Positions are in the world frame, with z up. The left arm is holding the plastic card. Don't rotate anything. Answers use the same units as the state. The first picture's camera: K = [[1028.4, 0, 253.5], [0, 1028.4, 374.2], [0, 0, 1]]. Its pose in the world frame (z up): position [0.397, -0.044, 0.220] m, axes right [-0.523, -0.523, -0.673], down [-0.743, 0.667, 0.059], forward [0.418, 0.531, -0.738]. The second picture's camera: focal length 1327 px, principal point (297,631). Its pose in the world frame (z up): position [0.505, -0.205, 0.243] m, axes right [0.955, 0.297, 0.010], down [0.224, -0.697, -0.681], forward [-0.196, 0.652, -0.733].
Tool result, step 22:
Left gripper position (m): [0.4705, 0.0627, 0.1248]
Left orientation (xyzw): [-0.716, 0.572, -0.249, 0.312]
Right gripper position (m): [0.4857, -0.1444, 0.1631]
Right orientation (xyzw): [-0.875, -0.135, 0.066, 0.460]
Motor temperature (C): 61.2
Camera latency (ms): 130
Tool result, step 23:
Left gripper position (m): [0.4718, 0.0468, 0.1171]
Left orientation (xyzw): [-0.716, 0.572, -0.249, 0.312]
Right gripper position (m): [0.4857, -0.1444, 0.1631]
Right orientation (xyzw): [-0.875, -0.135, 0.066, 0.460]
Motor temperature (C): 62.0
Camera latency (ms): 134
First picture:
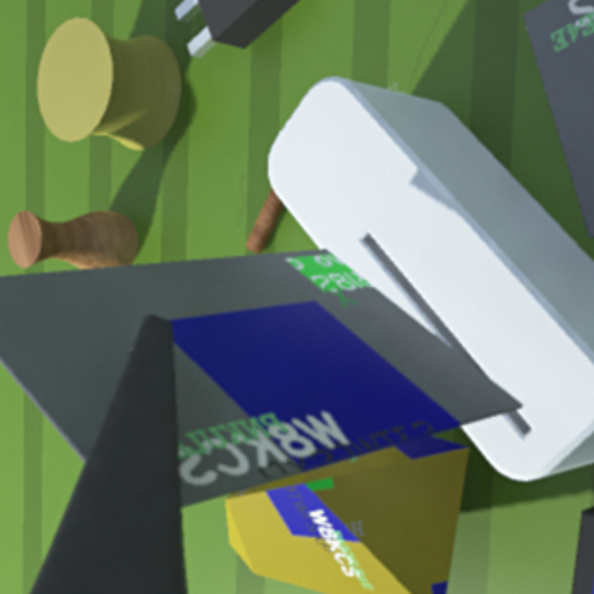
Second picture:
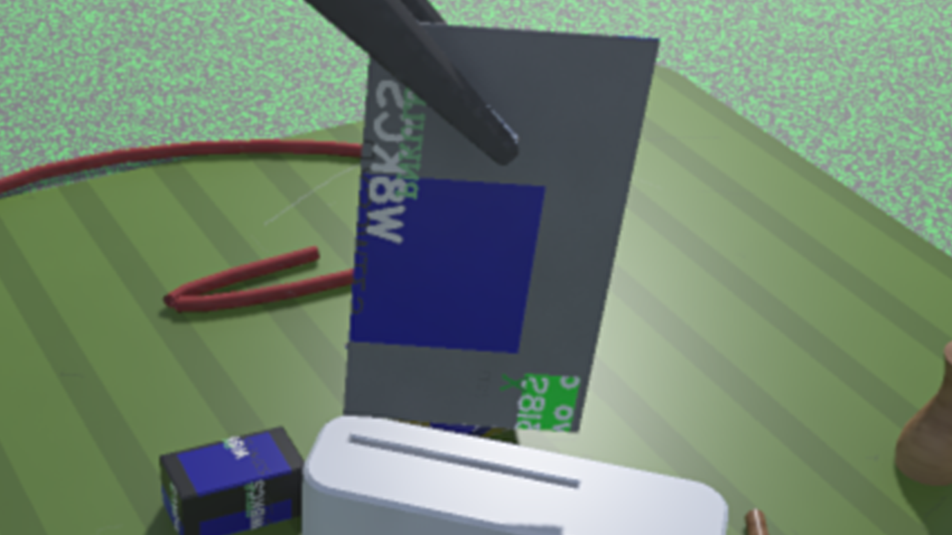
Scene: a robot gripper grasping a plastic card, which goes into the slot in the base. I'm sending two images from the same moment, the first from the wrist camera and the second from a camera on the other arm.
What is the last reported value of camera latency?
134 ms

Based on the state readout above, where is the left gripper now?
[0.4718, 0.0468, 0.1171]

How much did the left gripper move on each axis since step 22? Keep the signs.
[0.0013, -0.0159, -0.0077]

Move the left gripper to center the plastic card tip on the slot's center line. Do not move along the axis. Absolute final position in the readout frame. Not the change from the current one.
[0.4729, 0.0500, 0.1171]
